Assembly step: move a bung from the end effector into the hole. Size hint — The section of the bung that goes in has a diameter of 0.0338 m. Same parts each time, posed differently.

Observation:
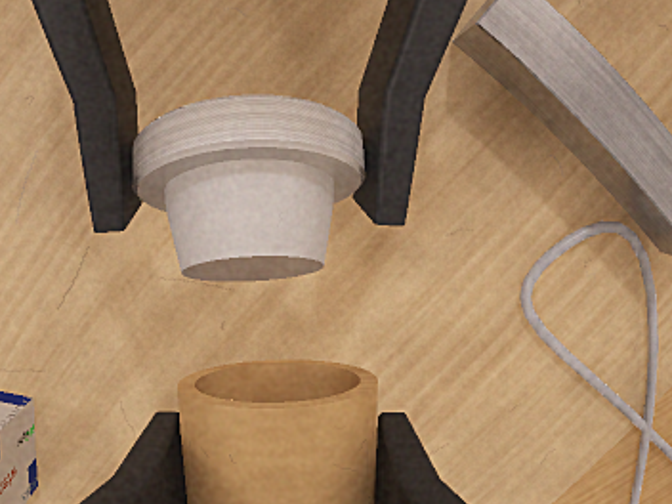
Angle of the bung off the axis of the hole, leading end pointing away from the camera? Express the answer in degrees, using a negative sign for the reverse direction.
-12
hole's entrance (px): [277, 379]

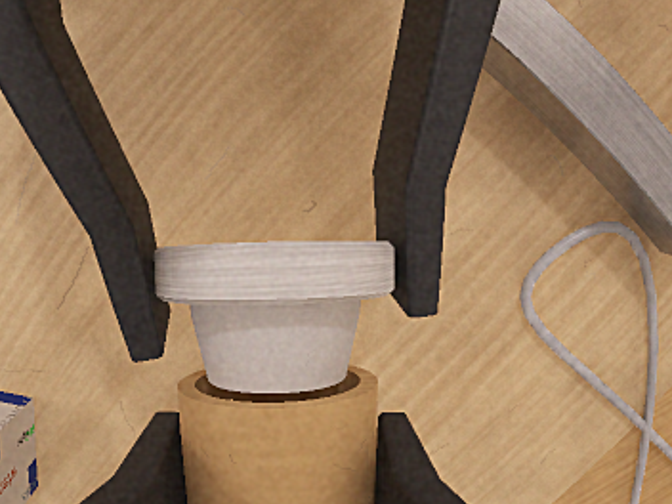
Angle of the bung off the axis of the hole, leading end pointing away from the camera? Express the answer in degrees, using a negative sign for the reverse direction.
0
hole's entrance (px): [277, 379]

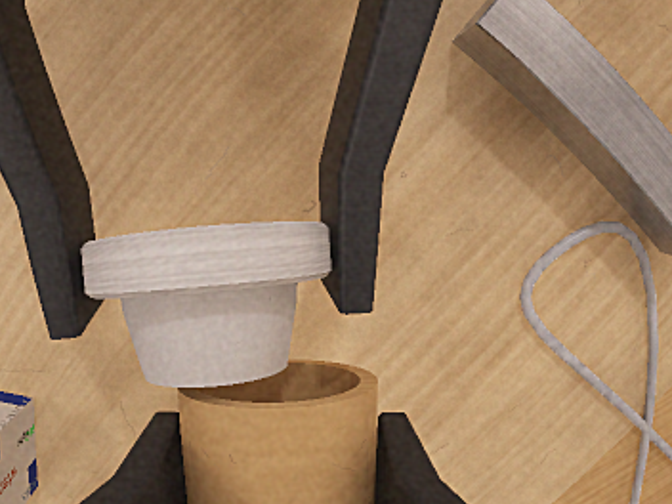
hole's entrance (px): [277, 379]

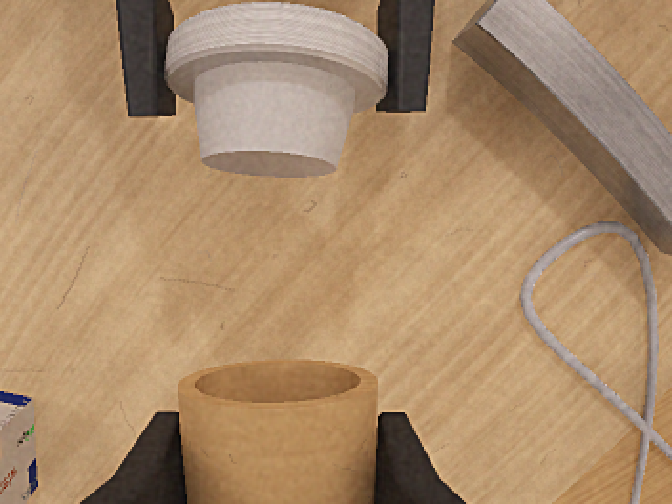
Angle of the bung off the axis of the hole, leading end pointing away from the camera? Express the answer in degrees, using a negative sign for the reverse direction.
-2
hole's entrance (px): [277, 379]

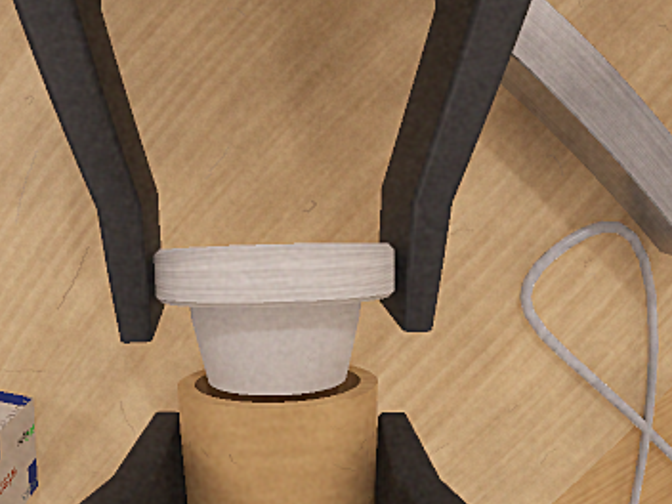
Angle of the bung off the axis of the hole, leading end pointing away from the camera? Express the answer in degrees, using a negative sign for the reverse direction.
0
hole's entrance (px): [277, 379]

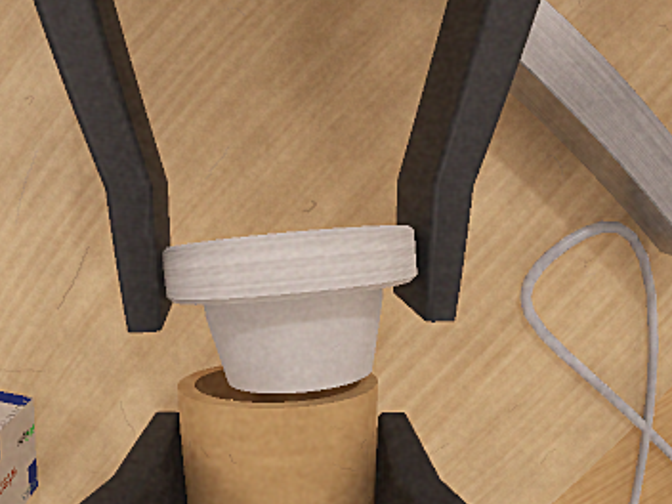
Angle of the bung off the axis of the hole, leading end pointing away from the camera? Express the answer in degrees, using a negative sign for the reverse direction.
0
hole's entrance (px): [277, 379]

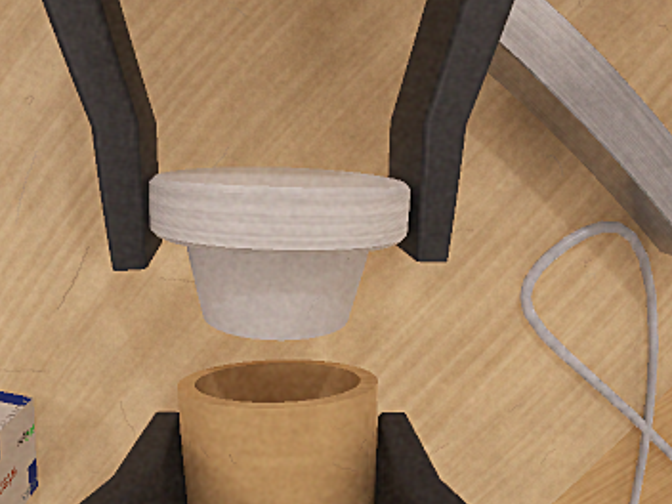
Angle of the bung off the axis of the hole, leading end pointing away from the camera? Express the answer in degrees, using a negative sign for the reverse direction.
12
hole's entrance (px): [277, 379]

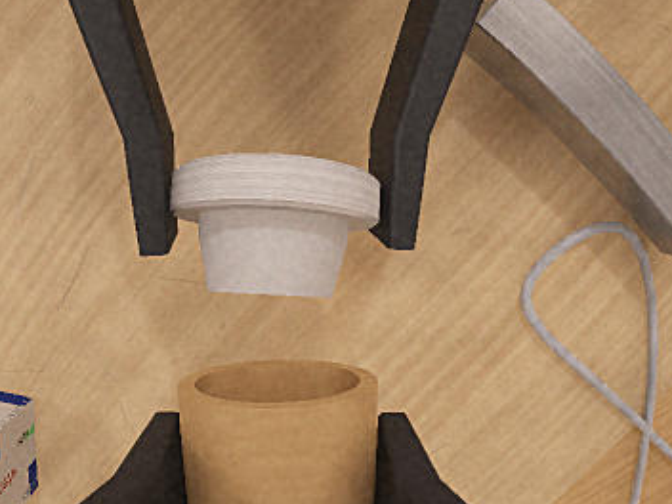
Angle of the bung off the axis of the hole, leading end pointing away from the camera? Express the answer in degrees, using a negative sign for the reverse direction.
-4
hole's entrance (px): [277, 379]
